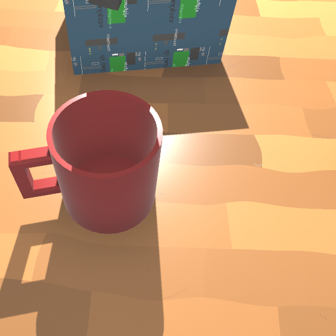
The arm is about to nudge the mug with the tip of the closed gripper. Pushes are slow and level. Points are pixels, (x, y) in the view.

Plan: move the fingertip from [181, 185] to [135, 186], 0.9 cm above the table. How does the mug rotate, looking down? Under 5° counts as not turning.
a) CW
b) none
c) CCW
b
